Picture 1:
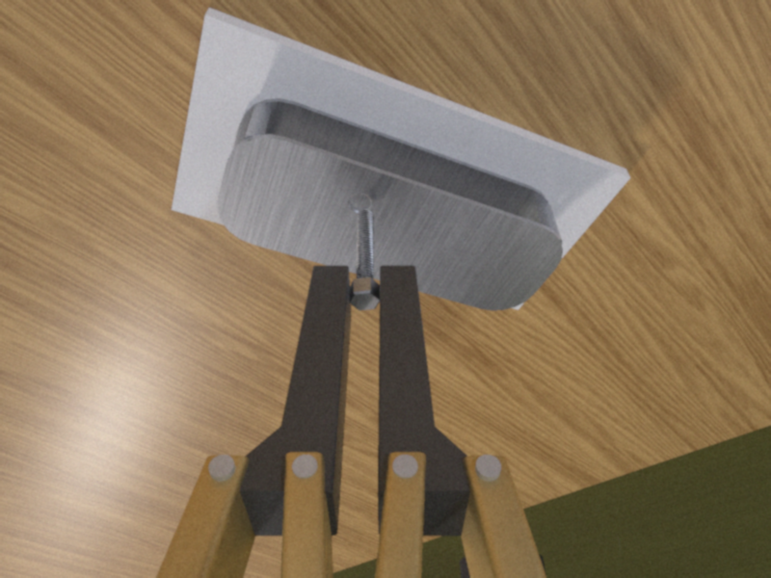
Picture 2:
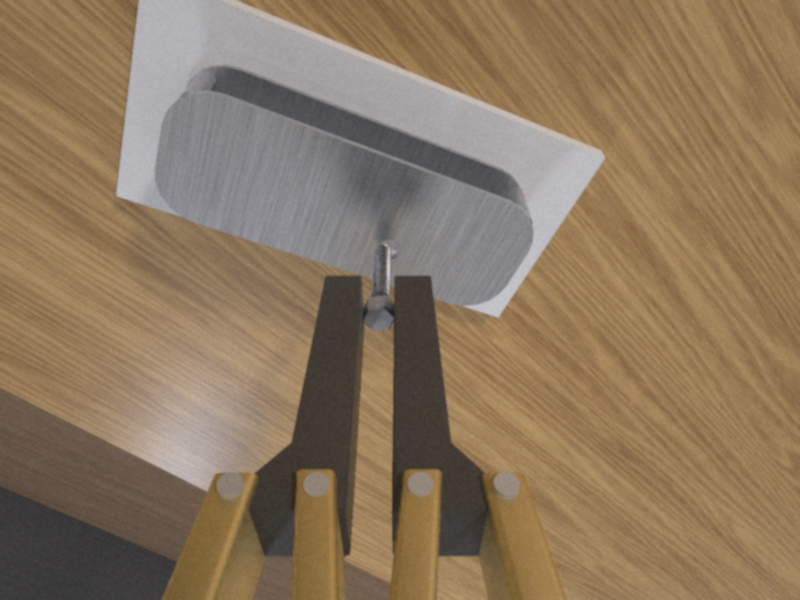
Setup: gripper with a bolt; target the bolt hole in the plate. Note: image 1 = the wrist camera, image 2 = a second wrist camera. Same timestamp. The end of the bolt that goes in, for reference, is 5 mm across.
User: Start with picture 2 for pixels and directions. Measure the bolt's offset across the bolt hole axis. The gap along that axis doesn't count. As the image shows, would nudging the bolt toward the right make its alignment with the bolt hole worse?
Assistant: No
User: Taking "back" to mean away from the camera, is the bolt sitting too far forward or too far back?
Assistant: too far forward
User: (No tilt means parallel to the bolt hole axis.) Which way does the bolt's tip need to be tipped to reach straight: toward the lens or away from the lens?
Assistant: Toward the lens, by 3°.
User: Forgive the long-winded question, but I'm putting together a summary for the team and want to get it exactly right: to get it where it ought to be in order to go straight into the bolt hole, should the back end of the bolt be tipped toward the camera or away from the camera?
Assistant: Away
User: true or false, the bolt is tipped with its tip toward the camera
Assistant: false
